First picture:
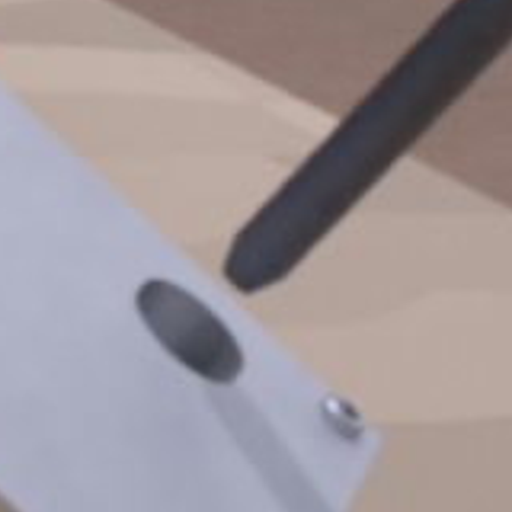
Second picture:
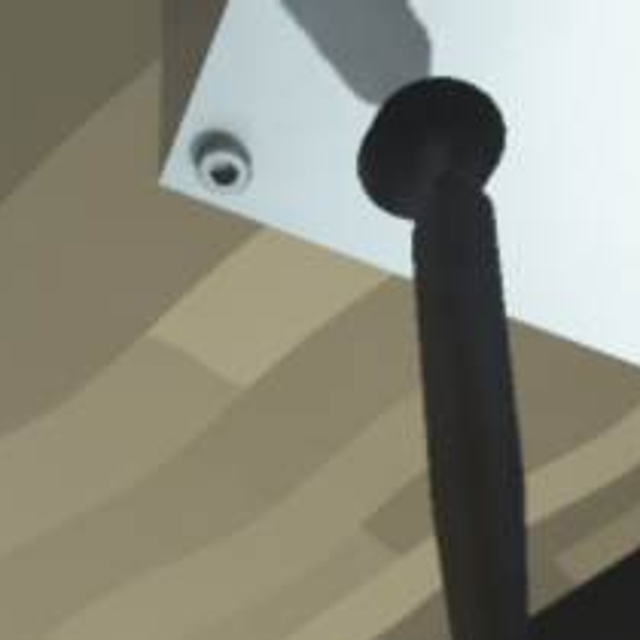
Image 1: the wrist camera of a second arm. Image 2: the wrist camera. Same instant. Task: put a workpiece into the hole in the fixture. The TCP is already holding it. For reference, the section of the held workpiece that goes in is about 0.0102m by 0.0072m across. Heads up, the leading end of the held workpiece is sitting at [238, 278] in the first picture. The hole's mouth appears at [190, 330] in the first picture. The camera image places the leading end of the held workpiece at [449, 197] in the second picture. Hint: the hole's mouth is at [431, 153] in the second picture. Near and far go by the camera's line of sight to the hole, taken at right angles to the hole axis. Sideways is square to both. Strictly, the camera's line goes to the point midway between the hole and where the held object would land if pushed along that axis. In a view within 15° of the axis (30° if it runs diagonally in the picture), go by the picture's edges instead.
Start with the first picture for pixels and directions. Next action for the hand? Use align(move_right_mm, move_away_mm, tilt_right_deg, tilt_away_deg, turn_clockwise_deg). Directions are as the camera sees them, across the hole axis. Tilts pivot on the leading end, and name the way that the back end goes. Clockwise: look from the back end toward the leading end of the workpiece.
align(0.1, 2.6, 0, 0, 0)
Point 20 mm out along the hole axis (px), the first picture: [308, 205]
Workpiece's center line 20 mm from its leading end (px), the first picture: [360, 149]
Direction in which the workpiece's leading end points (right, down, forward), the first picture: [-0.61, 0.69, 0.39]
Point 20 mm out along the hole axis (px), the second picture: [442, 292]
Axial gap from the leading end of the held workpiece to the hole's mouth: 9 mm
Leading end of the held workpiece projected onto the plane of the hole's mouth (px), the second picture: [443, 133]
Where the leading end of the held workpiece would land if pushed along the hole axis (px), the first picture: [183, 336]
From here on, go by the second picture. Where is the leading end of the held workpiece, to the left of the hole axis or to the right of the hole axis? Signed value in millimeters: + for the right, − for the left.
2
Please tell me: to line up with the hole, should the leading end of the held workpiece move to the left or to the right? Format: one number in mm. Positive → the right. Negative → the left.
-2
